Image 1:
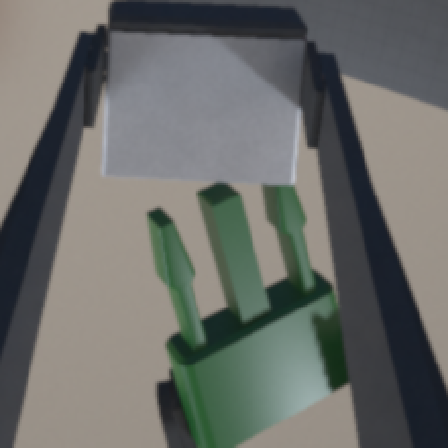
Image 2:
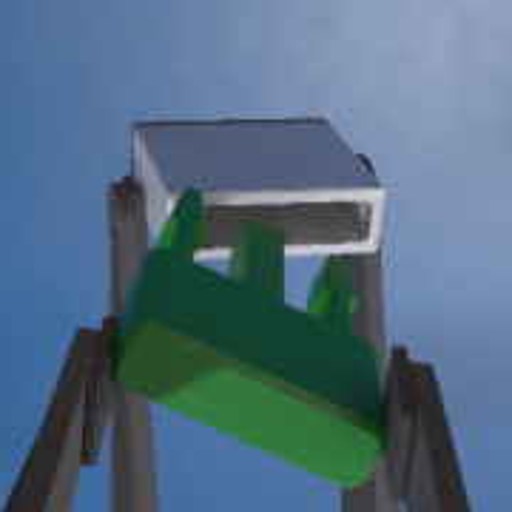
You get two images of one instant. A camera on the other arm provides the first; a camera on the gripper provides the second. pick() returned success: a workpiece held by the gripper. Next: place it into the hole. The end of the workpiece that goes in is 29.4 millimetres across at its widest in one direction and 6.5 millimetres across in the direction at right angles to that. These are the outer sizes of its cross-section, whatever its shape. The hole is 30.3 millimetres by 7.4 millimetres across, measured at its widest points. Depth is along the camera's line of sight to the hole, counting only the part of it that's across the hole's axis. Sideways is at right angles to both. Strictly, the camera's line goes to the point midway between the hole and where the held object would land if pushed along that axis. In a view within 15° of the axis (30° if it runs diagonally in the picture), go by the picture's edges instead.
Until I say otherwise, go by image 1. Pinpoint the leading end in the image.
[217, 190]
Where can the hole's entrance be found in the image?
[195, 167]
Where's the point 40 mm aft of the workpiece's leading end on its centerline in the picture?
[265, 374]
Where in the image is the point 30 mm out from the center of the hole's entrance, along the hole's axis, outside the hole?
[186, 316]
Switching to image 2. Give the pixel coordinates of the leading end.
[257, 241]
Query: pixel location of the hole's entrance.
[276, 225]
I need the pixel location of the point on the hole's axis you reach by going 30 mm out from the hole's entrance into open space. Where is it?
[341, 326]
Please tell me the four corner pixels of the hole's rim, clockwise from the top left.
[181, 206], [374, 199], [368, 242], [177, 251]
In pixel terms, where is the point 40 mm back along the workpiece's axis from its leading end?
[250, 376]
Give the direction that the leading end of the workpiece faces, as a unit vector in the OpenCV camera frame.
[0.08, -0.36, 0.93]
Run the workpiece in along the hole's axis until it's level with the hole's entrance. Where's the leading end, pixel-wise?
[250, 228]
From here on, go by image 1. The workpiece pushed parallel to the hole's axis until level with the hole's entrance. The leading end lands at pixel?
[219, 169]
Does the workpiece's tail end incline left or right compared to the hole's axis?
right
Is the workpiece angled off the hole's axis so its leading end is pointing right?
no
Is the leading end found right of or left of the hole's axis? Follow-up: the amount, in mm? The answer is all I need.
right, 4.2 mm
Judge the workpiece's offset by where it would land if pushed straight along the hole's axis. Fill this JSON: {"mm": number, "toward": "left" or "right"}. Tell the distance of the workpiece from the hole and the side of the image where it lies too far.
{"mm": 4.2, "toward": "right"}
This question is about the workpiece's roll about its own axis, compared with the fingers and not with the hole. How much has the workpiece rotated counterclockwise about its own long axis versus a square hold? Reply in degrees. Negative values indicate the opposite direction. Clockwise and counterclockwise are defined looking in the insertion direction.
-21
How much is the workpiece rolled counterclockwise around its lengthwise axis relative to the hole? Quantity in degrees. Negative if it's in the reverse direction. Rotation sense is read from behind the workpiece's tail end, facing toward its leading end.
-21
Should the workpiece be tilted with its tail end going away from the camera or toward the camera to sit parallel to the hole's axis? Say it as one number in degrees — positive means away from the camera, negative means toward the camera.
-5
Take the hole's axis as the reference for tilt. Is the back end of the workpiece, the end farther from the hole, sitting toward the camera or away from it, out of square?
Away from it
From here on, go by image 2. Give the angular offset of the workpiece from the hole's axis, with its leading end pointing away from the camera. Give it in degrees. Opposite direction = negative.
12
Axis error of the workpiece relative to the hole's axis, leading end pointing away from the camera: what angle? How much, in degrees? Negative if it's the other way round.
12
